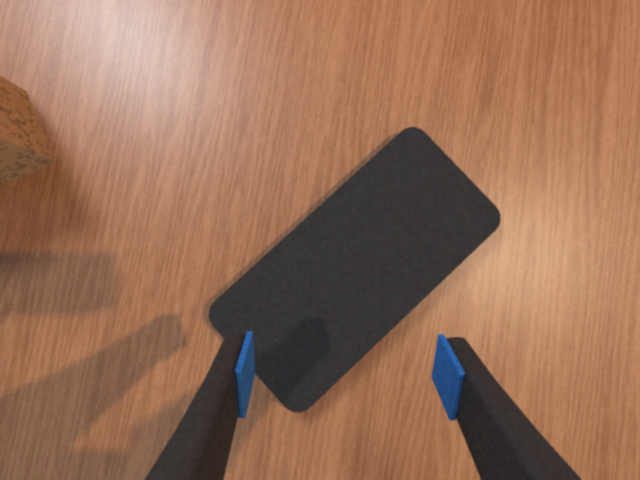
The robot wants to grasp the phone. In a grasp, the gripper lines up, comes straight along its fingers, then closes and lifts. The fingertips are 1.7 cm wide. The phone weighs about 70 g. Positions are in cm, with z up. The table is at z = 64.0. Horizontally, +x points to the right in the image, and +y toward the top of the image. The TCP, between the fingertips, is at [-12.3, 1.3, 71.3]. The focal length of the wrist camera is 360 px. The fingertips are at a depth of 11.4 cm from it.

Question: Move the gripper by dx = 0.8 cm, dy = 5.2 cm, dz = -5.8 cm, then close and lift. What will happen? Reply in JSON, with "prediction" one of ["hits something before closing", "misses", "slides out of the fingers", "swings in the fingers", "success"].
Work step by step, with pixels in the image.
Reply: Open fingertips: [291, 216] and [407, 218]
Their height above the table: 1.4 cm
Way in: clear.
Between the pads: nothing. They close 0.2 cm short of it.
Answer: {"prediction": "misses"}

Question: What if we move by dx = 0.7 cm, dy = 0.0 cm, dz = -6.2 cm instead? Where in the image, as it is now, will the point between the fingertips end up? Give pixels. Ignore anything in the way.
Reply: [347, 324]

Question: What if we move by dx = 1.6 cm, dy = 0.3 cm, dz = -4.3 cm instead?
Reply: [372, 322]
